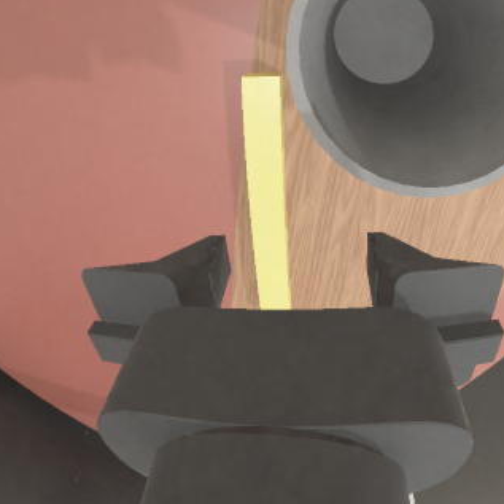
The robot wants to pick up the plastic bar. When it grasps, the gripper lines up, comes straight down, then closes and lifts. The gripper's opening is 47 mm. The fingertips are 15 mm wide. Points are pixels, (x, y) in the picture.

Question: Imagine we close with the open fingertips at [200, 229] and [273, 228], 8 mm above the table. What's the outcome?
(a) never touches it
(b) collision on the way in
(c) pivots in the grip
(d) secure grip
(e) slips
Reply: b
